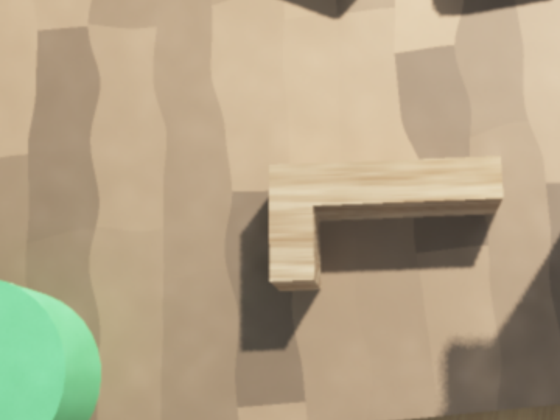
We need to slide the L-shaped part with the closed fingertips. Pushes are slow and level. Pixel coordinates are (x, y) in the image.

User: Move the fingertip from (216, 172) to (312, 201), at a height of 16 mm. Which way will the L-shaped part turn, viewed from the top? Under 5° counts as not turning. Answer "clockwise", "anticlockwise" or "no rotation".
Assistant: no rotation
